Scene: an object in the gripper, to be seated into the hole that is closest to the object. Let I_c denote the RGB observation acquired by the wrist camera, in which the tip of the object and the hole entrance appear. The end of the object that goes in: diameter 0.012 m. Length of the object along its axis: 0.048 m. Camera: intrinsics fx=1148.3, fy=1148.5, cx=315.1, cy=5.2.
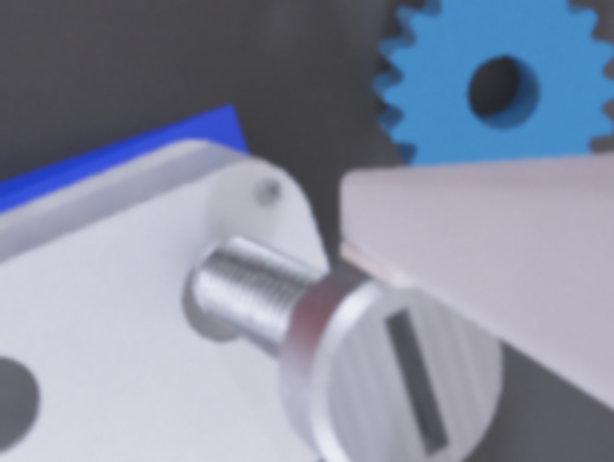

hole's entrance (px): (226, 295)
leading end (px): (232, 277)
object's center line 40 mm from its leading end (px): (376, 359)
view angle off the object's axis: 26°
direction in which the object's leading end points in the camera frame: [-0.45, -0.01, 0.89]
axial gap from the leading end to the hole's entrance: 4.5 mm
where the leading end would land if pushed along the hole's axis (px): (222, 270)
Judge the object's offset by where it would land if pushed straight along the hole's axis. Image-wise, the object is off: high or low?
High
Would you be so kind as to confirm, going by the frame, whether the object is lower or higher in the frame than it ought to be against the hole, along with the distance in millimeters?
Higher, 3.6 mm
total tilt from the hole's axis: 4°
